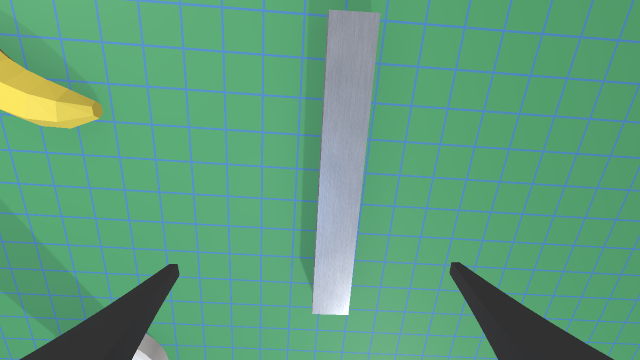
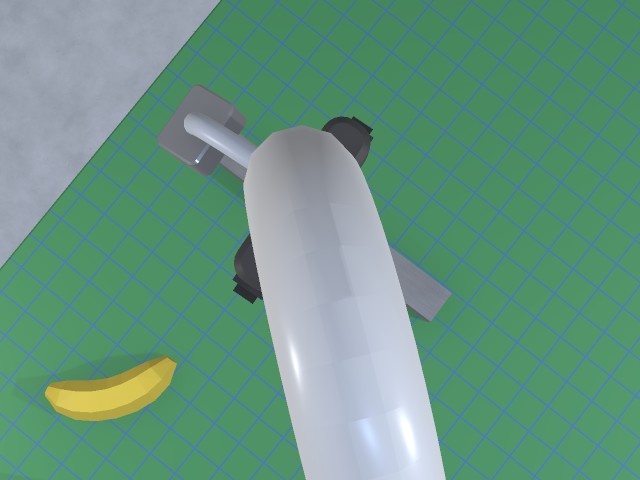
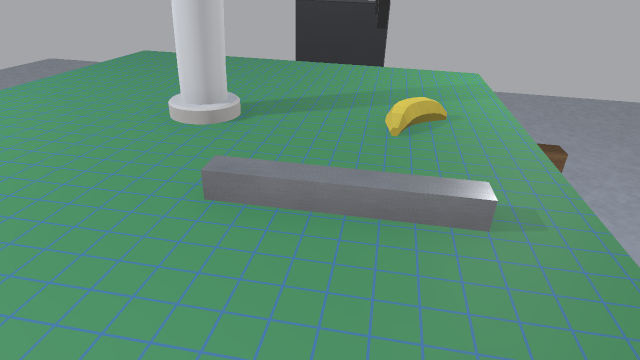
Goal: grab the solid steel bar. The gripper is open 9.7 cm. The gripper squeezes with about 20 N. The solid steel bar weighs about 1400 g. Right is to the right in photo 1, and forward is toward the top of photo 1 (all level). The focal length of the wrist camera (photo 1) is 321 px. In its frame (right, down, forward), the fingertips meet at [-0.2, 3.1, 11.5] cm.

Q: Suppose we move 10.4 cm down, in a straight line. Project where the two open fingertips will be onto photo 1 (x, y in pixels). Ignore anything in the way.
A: [241, 171] and [388, 171]

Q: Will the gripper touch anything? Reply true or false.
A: false
